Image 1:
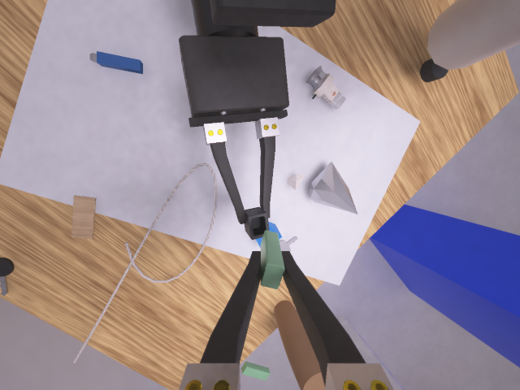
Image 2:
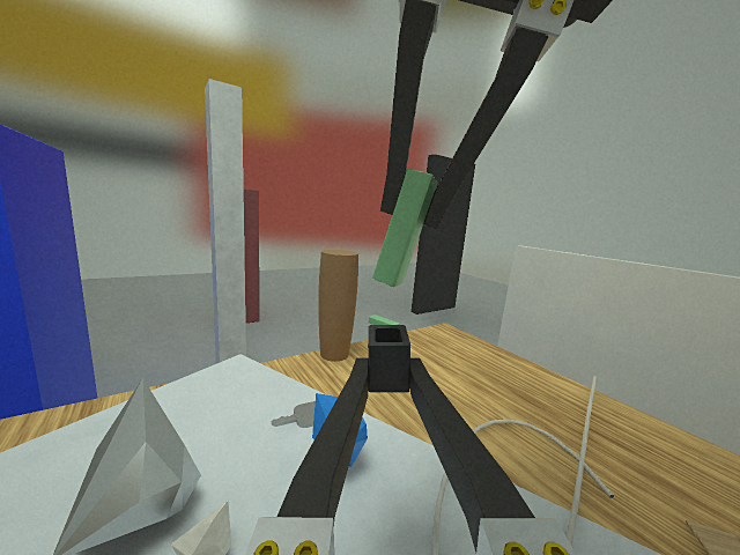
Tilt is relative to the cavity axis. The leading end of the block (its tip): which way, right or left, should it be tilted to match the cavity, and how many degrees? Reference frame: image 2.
Right, 18°
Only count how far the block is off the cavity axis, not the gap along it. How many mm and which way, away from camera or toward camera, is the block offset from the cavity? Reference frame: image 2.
3.6 mm away from the camera.
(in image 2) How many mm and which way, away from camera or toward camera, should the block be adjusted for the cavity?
3.6 mm toward the camera.
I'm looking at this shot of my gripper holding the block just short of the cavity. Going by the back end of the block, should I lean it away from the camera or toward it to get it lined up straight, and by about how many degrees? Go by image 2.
Toward the camera, 2°
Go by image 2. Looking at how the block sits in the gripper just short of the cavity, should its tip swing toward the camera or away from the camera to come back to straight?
Its tip should swing 2° away from the camera.
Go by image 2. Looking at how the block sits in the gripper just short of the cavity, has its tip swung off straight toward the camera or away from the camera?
Its tip has swung 2° toward the camera.
